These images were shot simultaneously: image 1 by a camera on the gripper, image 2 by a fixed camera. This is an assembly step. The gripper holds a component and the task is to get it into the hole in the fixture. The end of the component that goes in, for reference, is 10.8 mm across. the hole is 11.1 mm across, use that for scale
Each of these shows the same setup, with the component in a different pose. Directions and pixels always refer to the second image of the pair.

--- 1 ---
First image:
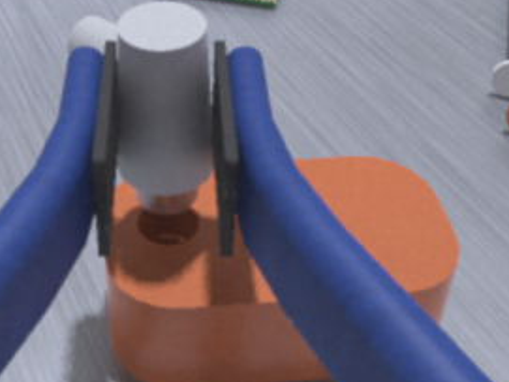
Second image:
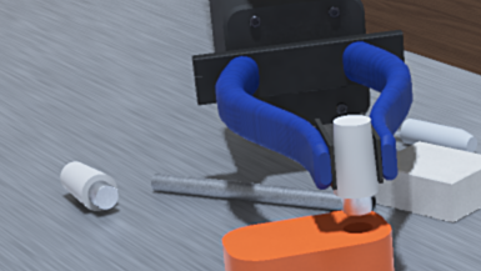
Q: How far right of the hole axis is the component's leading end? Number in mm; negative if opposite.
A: 0
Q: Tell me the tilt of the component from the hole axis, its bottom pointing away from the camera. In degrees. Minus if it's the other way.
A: -2
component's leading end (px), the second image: (357, 210)
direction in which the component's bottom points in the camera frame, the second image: [0.05, 0.93, 0.36]
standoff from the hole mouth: 7 mm

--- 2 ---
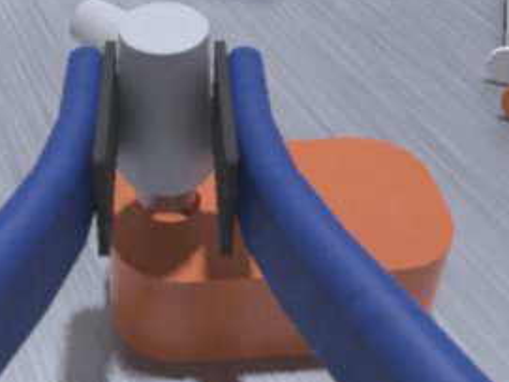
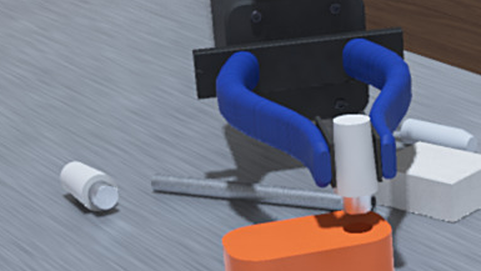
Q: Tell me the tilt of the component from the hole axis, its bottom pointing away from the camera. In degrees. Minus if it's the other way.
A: -3
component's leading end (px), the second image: (357, 209)
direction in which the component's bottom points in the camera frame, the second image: [0.06, 0.94, 0.35]
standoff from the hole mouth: 6 mm
